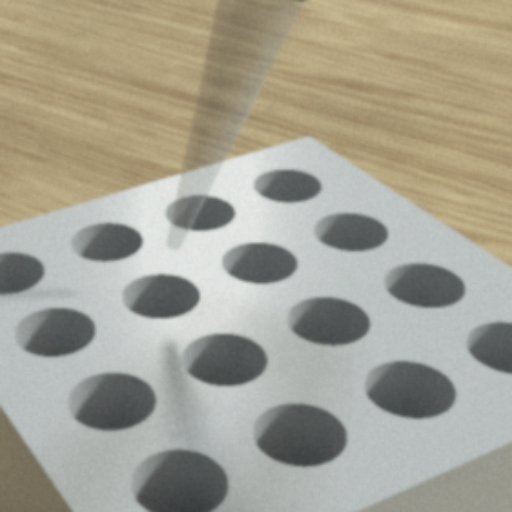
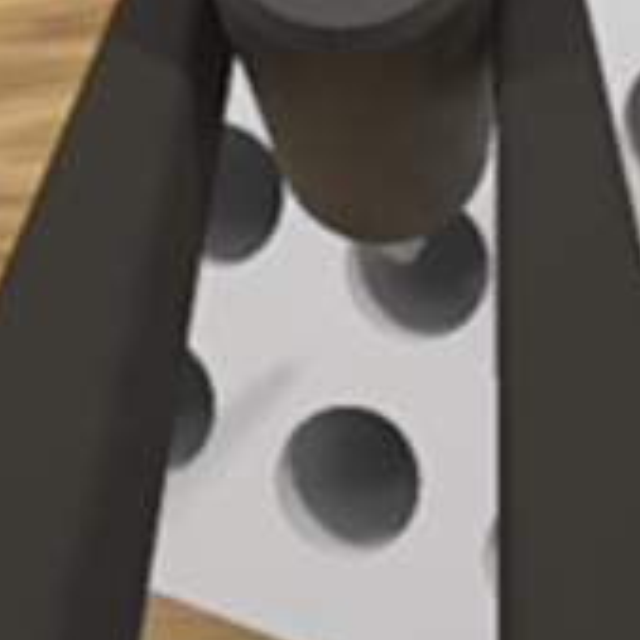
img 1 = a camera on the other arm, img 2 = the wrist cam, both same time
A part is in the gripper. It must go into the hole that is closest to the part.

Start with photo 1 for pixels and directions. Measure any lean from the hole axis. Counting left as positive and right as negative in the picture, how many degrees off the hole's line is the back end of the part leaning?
-17.2°
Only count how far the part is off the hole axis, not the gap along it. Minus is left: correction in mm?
-2 mm
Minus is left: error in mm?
2 mm
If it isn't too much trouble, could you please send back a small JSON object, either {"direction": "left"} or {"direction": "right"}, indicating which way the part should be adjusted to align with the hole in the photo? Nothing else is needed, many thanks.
{"direction": "left"}
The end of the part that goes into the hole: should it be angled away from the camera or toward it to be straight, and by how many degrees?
Away from the camera, 4.3°
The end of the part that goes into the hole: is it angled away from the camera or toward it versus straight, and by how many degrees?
Toward the camera, 4.3°
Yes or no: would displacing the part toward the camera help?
Yes
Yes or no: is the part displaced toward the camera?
No
